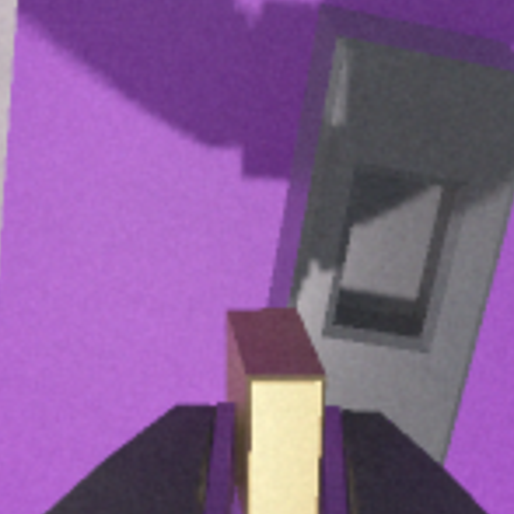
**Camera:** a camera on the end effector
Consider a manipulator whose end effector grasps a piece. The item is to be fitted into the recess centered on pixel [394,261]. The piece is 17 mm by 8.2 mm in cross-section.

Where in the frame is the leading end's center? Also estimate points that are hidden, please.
(259, 375)

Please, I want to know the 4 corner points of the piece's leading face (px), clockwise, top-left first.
(230, 311), (291, 311), (287, 435), (229, 437)

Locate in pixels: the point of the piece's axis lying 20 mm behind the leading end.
(282, 445)

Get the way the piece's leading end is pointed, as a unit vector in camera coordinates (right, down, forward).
[-0.19, -0.47, 0.86]

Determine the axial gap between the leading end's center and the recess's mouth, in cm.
2.6 cm

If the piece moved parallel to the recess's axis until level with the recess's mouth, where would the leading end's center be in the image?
(253, 300)

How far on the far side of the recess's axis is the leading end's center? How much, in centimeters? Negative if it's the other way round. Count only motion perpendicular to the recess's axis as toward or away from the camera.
0.1

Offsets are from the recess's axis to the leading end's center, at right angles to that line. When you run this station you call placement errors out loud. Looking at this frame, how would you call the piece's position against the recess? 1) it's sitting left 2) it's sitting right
1

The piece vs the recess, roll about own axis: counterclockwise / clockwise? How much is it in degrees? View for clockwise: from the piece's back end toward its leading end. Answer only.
Counterclockwise, 8°

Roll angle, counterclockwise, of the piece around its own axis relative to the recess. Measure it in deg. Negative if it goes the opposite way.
8

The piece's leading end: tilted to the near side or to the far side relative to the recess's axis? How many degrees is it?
0°

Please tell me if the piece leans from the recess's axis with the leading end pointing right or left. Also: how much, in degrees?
Left, 5°

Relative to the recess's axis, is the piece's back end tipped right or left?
Right
